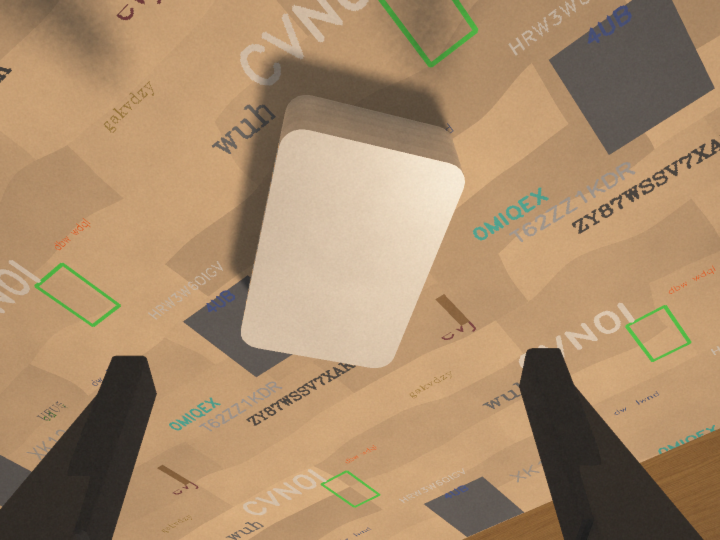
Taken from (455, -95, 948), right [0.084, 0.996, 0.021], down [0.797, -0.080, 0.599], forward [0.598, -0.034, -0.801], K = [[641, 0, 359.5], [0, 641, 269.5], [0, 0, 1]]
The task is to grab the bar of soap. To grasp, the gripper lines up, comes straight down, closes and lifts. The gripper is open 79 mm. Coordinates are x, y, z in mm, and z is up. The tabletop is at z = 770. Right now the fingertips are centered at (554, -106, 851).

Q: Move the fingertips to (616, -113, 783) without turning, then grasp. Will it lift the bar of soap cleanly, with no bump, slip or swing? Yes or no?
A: No
